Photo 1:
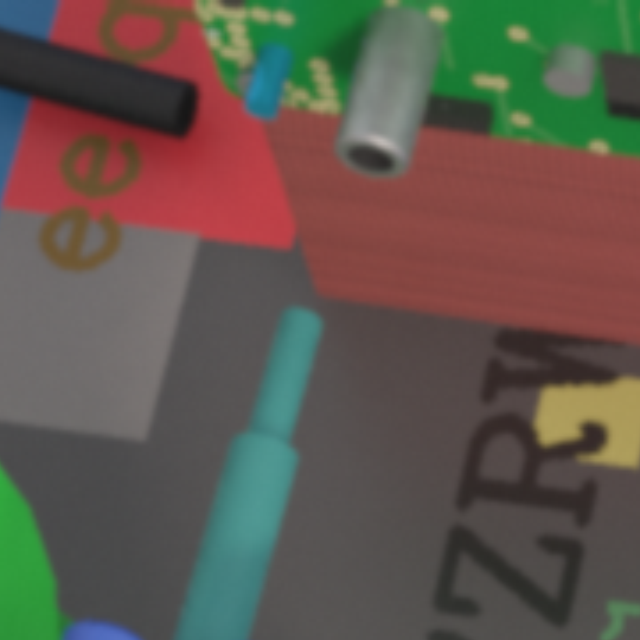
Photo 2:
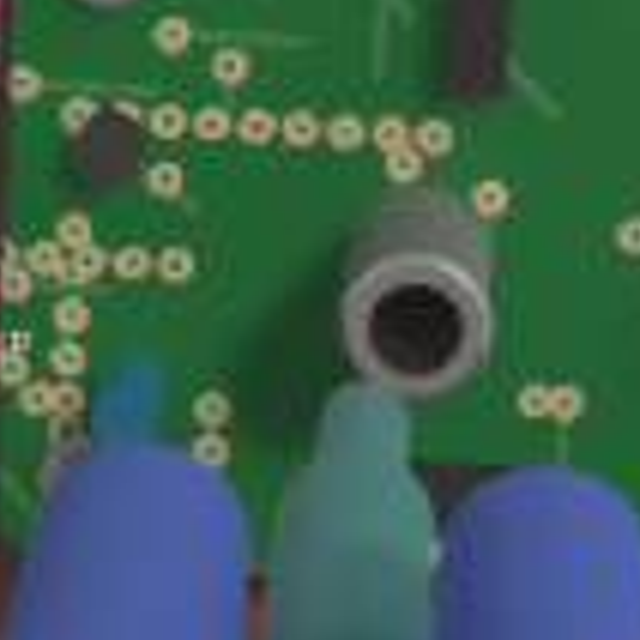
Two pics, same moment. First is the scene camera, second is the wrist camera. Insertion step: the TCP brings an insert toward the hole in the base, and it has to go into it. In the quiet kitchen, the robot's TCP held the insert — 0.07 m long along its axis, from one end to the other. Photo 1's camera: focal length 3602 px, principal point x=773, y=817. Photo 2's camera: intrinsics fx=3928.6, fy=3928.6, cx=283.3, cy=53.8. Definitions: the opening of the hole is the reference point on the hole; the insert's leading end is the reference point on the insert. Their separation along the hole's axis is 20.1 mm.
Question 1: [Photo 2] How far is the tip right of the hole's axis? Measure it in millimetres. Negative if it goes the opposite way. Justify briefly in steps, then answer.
Tip at x=364, y=424, hole at x=415, y=330
Gap along the axis ≈ 20.1 mm
Pushed straight in, it lands at x=371, y=316
Its miss has a component of 44.9 px left
Scale that way ≈ 18.59 px/mm
Offset = 44.9 / 18.59 = 2.4 mm
=> -2.4

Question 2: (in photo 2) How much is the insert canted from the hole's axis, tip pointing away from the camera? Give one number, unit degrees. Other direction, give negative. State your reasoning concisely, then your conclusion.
Tip at x=364, y=424
20 mm back along its center line: x=352, y=556
If it were straight, that would be at x=356, y=556
The difference has a component of 0.5 px farther from the camera
At about 21.8 px/mm, that's 0.5 / 21.8 = 0.0 mm
Its back end leans asin(0.0 / 20) = 0° that way
=> 0

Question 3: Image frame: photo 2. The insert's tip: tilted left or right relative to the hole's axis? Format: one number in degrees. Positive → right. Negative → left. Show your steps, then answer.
Tip at x=364, y=424
20 mm back along its center line: x=352, y=556
If it were straight, that would be at x=356, y=556
The difference has a component of 3.6 px left
At about 22.83 px/mm, that's 3.6 / 22.83 = 0.2 mm
Its back end leans asin(0.2 / 20) = 1° that way, so its tip points right
=> +1

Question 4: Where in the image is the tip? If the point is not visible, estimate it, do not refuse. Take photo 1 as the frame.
x=302, y=318

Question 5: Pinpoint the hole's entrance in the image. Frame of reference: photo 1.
x=370, y=159

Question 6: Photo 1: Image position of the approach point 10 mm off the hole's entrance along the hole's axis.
x=348, y=240

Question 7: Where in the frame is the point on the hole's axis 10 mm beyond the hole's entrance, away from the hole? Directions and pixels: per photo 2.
x=414, y=381

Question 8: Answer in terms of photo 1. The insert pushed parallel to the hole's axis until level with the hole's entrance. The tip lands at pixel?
x=347, y=152
